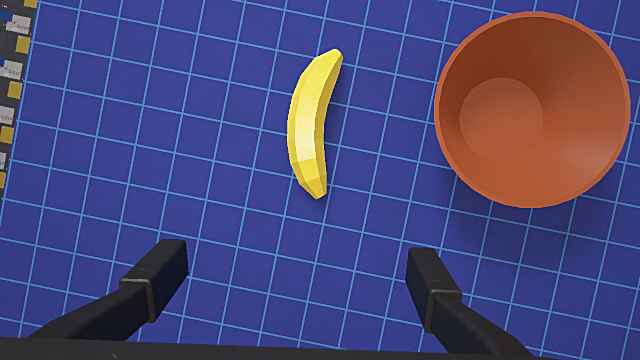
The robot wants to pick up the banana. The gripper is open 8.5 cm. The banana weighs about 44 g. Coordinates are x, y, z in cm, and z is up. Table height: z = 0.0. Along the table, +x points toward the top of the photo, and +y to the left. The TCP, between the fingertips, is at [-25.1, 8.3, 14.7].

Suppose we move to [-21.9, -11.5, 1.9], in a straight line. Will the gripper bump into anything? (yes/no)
yes

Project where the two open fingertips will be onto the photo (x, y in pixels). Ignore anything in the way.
[516, 173] and [629, 177]

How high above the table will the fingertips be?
1.9 cm

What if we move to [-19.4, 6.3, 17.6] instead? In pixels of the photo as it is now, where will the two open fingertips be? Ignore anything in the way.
[212, 93] and [496, 102]

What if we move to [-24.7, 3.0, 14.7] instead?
[323, 246] and [543, 253]

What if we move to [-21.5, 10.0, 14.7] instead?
[143, 165] and [362, 172]

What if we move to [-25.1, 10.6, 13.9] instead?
[140, 252] and [345, 259]
